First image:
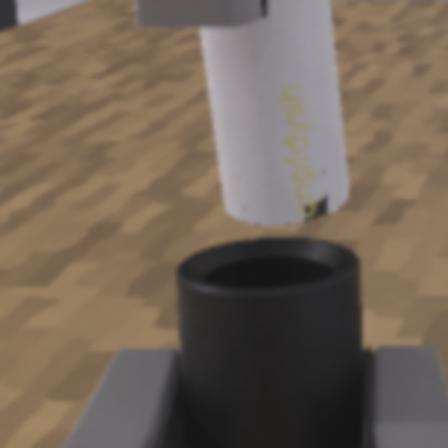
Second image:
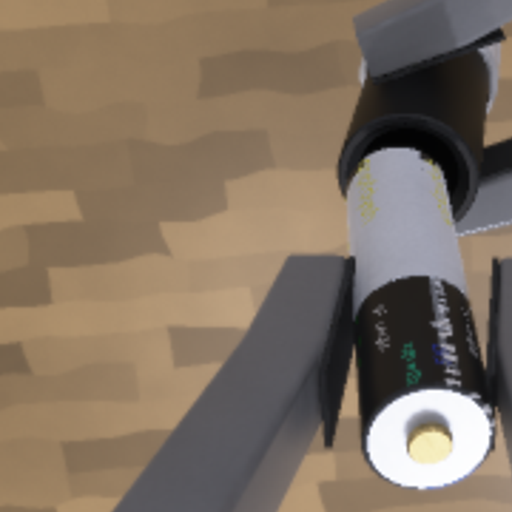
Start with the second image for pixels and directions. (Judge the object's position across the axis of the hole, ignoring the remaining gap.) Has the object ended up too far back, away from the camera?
No
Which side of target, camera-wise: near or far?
Near.
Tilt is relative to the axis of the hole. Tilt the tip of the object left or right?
Right
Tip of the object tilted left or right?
Left
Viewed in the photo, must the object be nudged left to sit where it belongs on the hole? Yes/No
No
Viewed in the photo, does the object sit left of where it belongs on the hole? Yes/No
Yes
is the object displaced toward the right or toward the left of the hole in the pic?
toward the left
